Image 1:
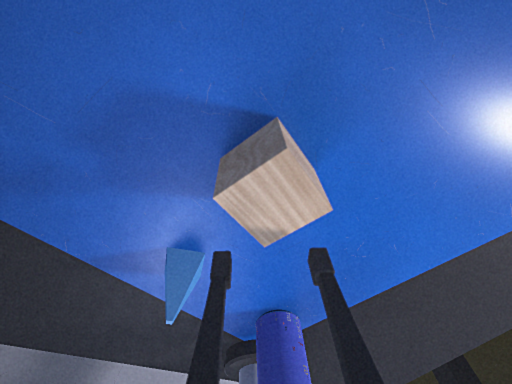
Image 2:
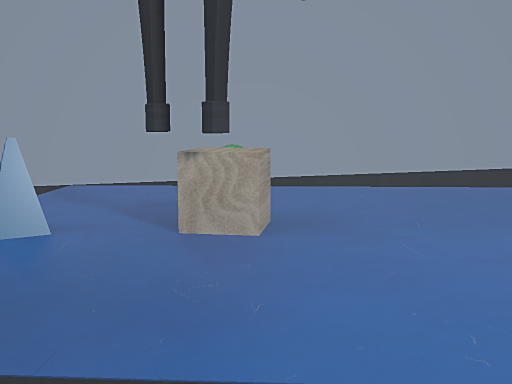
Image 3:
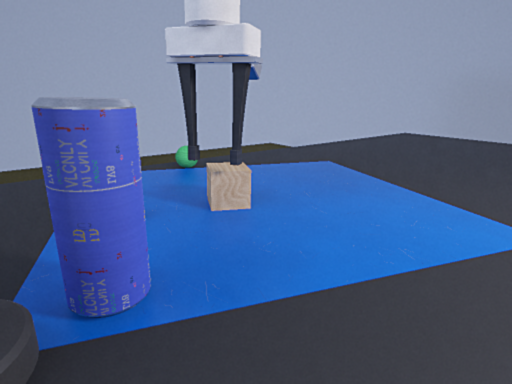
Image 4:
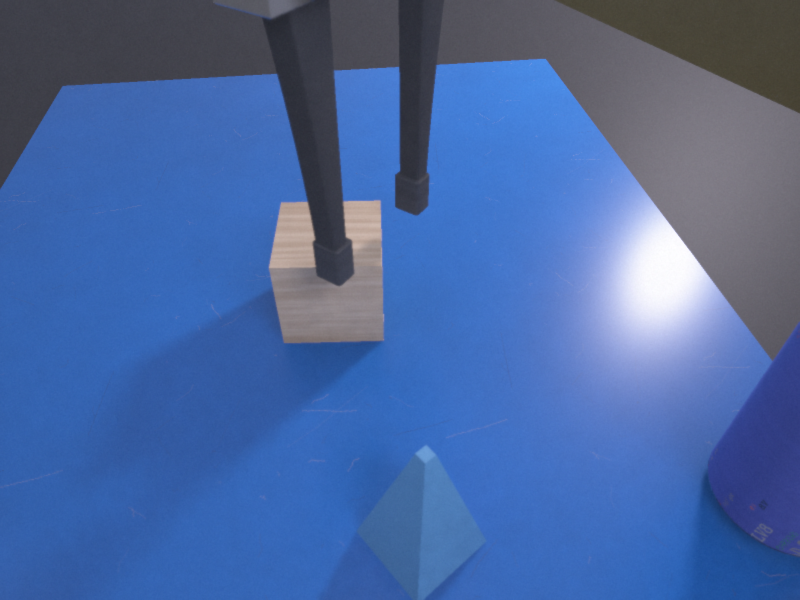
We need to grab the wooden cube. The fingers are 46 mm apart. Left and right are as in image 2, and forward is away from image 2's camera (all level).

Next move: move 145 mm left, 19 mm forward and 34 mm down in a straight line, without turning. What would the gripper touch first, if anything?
The plastic pyramid
